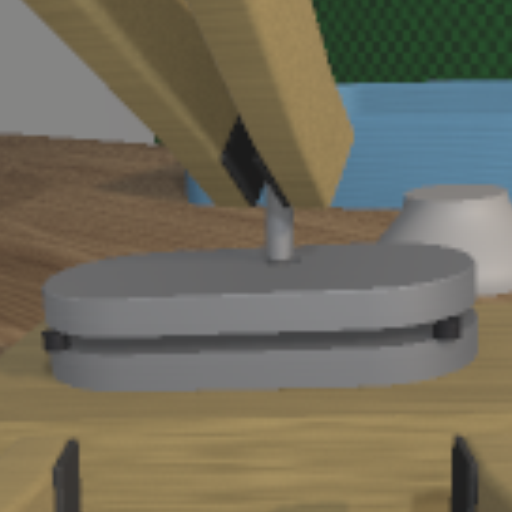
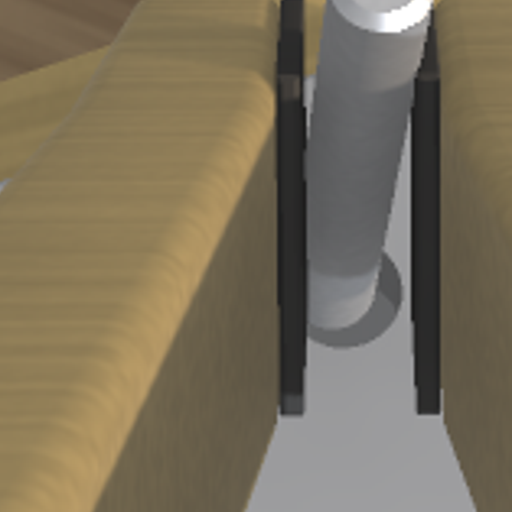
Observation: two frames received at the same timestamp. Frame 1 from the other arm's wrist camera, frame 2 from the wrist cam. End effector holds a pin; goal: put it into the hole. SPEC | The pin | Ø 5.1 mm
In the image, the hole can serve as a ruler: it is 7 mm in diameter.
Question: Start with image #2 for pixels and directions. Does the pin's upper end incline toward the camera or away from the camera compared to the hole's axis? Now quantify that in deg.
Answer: 0°
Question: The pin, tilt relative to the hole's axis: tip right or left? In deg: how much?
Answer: 4° left
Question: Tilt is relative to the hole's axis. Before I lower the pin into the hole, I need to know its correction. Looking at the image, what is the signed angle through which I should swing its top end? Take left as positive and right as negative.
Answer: 4°
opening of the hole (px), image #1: (283, 261)
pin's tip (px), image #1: (279, 259)
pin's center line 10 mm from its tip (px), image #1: (279, 208)
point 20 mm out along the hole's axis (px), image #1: (275, 156)
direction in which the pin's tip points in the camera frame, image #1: [0.01, 0.94, 0.33]
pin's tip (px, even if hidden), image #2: (330, 292)
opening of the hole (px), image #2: (343, 291)
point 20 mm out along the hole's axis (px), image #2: (340, 155)
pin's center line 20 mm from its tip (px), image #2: (352, 157)
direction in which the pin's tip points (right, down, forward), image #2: [-0.07, 0.50, 0.86]
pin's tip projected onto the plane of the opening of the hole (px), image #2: (330, 293)
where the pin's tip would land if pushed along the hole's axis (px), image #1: (279, 261)
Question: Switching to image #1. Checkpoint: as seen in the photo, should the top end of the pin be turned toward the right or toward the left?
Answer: left
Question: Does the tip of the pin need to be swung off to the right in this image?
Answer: Yes.
